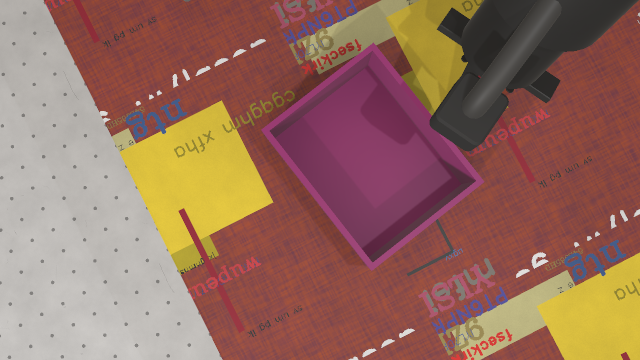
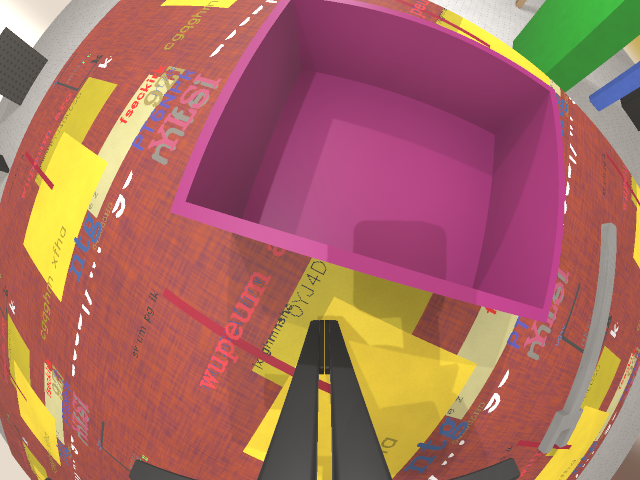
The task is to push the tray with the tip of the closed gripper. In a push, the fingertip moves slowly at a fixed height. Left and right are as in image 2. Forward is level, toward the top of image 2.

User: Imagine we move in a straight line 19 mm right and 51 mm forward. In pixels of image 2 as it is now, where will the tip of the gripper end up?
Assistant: (370, 199)

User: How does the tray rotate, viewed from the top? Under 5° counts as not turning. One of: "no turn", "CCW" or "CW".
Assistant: no turn

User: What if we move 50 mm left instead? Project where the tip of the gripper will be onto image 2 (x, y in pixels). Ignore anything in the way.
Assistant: (208, 317)

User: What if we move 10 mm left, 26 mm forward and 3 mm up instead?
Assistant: (298, 260)

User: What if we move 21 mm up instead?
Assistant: (324, 338)
